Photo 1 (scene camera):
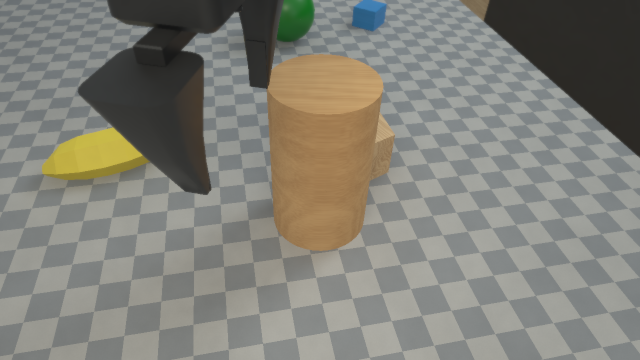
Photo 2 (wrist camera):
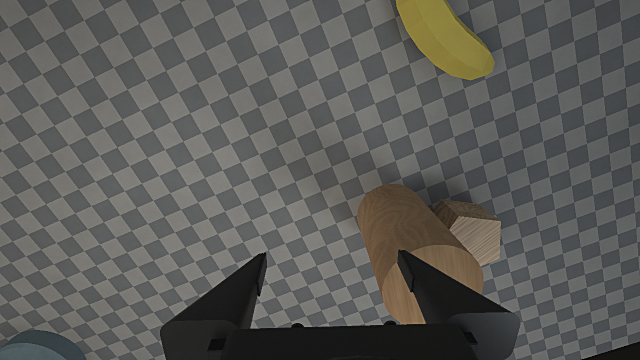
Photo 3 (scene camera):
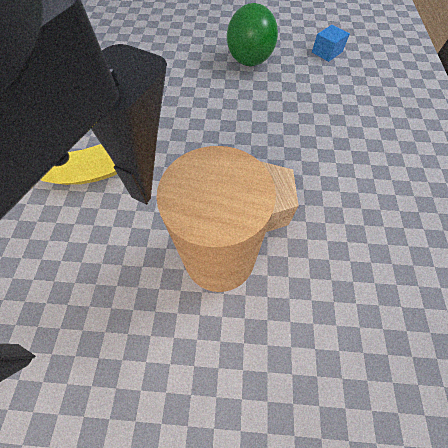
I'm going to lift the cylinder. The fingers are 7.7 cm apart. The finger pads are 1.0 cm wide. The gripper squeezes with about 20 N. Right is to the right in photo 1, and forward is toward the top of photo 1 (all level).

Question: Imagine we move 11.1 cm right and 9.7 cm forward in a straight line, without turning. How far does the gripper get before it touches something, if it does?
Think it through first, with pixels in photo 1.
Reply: Path of the gripper's tip: (233, 130) to (435, 43)
Height above the table: 11.8 cm to 11.8 cm
Nothing is in the way.
Answer: All the way
